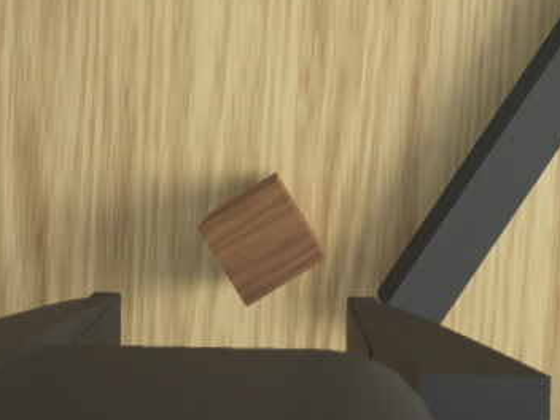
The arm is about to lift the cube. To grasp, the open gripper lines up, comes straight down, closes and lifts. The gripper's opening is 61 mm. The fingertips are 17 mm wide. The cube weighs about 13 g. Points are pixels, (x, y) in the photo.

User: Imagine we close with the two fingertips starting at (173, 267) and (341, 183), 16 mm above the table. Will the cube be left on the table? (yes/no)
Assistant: no
